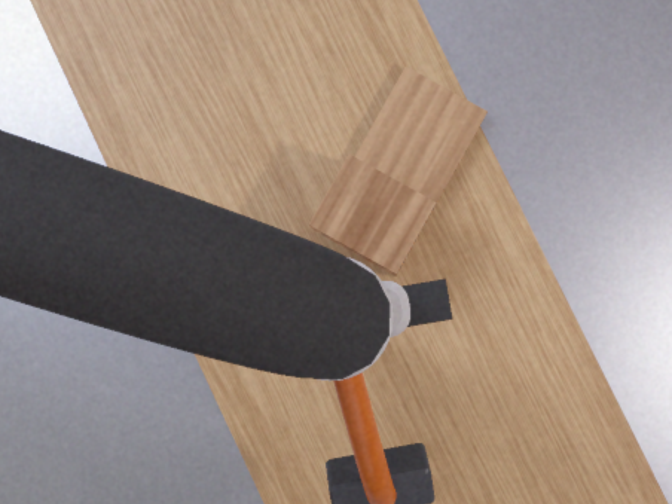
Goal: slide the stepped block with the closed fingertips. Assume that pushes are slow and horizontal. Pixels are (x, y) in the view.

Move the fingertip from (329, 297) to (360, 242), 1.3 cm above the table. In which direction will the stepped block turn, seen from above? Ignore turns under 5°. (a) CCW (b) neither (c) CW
b
